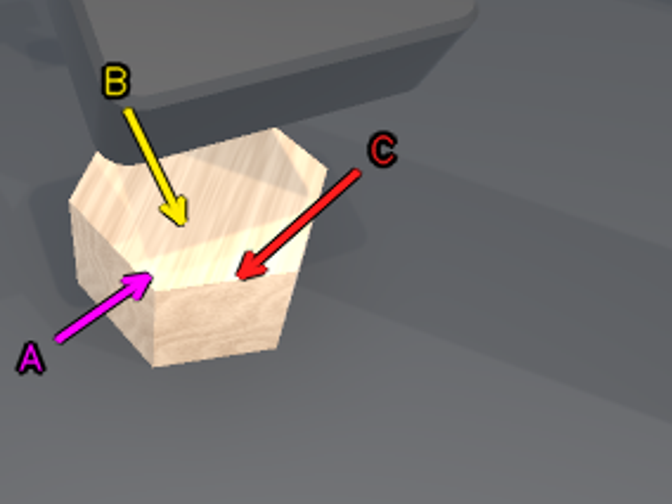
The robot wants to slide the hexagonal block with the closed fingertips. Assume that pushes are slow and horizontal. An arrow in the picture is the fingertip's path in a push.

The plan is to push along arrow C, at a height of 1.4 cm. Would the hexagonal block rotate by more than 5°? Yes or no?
Yes
